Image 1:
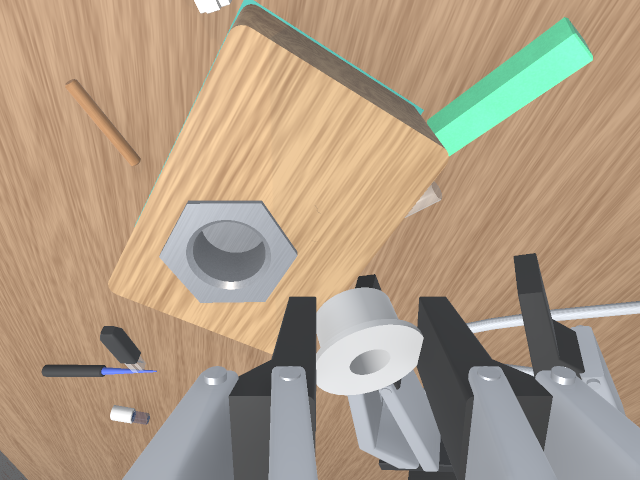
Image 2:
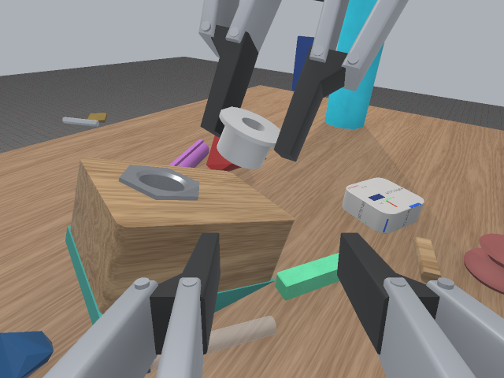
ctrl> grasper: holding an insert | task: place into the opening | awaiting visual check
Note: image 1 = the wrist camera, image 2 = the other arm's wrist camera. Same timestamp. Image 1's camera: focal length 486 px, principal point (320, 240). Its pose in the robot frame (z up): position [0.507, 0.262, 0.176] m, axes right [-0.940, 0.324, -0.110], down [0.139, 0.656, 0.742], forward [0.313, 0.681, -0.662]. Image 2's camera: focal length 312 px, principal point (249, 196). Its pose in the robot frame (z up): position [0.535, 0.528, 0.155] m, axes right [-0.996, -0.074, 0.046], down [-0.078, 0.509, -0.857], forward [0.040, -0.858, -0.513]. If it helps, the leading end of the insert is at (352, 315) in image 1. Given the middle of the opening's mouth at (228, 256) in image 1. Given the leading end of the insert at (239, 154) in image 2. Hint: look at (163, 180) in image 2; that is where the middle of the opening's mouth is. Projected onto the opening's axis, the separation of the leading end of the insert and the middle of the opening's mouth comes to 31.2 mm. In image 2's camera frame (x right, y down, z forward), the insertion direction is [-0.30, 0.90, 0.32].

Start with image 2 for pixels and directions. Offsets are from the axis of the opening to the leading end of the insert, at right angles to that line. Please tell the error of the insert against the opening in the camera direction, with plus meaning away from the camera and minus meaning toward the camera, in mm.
-19.7 mm
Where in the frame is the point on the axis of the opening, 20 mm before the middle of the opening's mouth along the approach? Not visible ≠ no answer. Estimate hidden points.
(170, 147)
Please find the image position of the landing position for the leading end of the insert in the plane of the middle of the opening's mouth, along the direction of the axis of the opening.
(222, 209)
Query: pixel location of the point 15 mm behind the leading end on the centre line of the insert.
(251, 128)
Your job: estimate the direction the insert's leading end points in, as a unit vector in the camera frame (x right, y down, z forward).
[-0.39, 0.76, 0.51]
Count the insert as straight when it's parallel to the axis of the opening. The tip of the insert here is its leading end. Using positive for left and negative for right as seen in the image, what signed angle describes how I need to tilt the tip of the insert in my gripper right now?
-5°
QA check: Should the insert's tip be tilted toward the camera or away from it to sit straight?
The tip should be tilted 14° toward the camera.
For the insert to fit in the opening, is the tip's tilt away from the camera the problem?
Yes
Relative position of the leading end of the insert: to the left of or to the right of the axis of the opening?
right
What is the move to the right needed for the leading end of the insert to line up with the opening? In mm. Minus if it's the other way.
-35.8
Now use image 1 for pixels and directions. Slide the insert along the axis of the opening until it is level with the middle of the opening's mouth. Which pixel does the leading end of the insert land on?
(342, 257)
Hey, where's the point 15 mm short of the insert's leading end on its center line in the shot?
(367, 355)
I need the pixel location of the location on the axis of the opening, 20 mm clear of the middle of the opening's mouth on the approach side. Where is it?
(222, 291)
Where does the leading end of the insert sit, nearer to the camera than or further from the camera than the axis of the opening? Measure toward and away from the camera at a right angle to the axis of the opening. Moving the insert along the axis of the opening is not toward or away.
further
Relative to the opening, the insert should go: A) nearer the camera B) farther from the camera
A
